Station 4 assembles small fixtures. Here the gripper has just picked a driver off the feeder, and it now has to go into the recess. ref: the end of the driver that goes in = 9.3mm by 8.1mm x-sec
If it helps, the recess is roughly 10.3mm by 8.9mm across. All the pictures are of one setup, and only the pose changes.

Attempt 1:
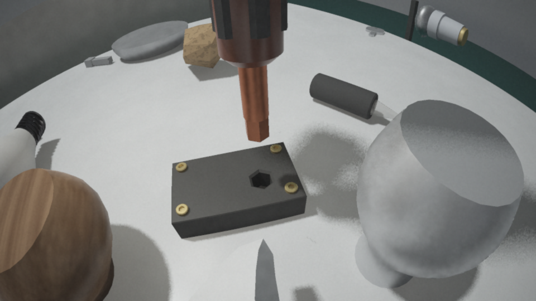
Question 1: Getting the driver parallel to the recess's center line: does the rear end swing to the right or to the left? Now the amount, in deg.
0°

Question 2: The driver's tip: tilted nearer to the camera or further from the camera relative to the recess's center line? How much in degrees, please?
0°

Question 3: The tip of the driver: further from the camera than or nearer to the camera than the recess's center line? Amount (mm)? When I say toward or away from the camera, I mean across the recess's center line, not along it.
0.0 mm

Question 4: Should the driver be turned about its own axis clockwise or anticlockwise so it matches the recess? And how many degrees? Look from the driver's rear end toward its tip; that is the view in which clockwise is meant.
0°

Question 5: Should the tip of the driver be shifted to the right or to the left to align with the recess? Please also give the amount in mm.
0.2 mm right

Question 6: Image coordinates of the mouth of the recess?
(261, 178)

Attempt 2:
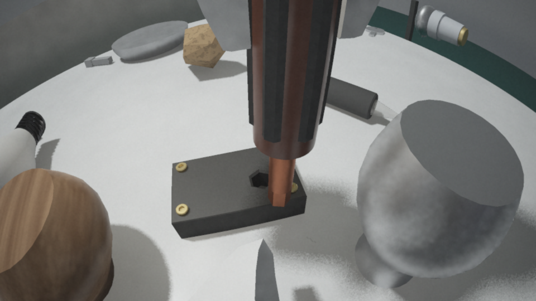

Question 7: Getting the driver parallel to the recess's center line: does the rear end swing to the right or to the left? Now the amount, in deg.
3° left

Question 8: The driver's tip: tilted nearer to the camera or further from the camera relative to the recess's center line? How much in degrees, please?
1° further

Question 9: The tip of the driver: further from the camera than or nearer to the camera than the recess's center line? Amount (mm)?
12.6 mm nearer

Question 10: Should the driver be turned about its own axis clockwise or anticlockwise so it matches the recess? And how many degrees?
11° clockwise

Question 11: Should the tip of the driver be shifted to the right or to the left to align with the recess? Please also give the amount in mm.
7.1 mm left

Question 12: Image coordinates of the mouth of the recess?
(261, 178)

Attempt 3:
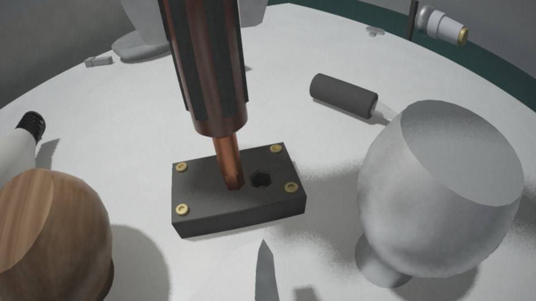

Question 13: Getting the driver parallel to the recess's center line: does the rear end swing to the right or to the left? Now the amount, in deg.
1° right

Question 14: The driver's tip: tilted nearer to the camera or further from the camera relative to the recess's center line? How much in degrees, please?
3° nearer

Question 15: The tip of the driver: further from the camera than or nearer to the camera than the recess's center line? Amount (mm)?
1.3 mm nearer

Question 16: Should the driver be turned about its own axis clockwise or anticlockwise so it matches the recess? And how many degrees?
16° clockwise

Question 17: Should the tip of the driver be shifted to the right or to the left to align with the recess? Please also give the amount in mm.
12.3 mm right

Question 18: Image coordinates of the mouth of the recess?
(261, 178)

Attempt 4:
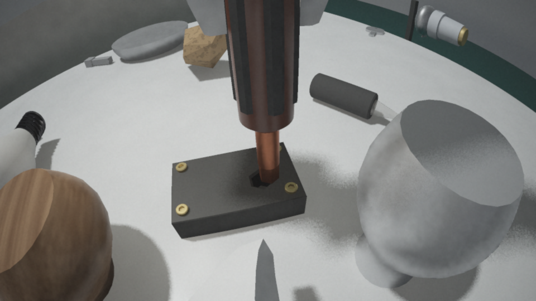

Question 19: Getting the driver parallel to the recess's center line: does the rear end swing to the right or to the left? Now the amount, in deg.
0°

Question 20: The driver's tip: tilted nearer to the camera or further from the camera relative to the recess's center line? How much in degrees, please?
0°

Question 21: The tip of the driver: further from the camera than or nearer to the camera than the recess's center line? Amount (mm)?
0.5 mm further

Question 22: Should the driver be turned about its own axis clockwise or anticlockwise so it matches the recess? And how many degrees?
0°

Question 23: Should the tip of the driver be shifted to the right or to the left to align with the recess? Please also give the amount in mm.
3.5 mm left

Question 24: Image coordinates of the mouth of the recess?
(261, 178)

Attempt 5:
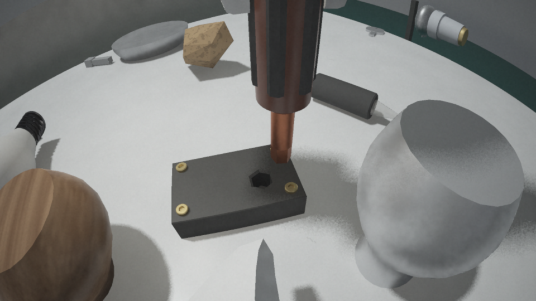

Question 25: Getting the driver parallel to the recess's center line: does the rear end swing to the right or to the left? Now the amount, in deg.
1° left

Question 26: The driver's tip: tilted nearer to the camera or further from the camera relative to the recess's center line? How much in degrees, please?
5° further

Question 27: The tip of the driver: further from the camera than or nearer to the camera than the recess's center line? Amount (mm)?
7.1 mm further

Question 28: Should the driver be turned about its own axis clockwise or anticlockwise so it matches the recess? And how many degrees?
20° clockwise

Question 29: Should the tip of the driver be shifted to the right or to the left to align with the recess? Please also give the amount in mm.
9.1 mm left

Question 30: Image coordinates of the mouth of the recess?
(261, 178)

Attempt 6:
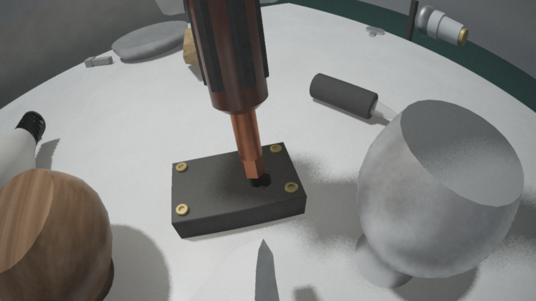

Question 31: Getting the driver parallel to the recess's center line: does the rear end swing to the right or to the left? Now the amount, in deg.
4° right

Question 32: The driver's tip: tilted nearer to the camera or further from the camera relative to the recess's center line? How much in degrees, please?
8° nearer

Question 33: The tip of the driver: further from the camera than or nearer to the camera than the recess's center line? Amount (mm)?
3.3 mm nearer

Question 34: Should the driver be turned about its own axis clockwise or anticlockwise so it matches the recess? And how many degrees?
9° clockwise

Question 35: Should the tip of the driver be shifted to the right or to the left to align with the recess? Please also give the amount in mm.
2.9 mm right

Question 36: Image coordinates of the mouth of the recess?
(261, 178)

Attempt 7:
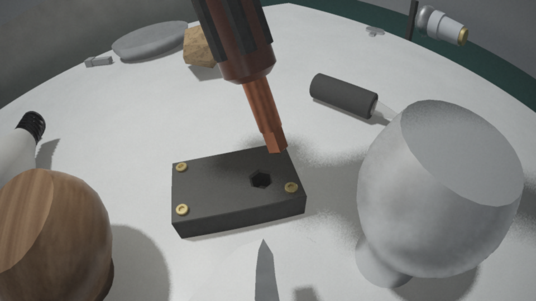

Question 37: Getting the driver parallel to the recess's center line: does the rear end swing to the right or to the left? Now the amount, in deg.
15° right

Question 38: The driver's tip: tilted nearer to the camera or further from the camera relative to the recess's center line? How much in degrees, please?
13° nearer

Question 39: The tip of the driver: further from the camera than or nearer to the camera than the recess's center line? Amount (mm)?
1.8 mm further

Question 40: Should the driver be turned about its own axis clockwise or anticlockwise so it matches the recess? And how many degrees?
1° anticlockwise

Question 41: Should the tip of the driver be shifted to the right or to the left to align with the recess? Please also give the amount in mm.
7.6 mm left

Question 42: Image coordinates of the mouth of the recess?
(261, 178)
